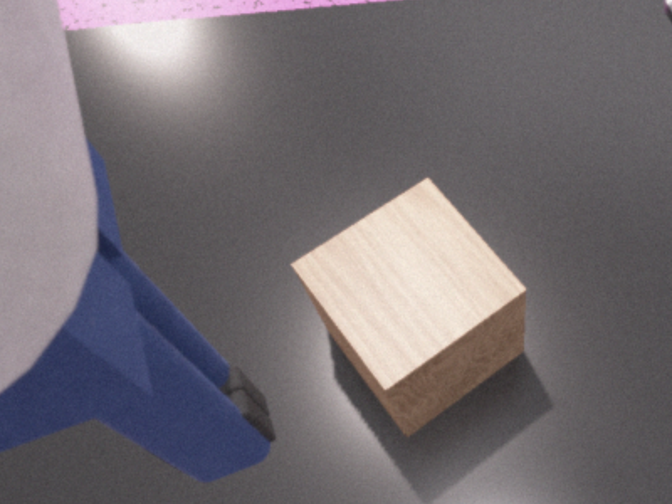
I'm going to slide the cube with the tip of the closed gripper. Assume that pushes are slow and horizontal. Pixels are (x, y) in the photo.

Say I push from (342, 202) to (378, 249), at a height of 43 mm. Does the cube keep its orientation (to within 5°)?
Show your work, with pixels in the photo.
In the photo, it goes mostly down.
The center of mass is at (417, 311). Projected to the push's height, it's at (411, 290).
The push's line passes through the center of mass.
Pushing down, through the center of mass, slides it with almost no turn.
Answer: Yes
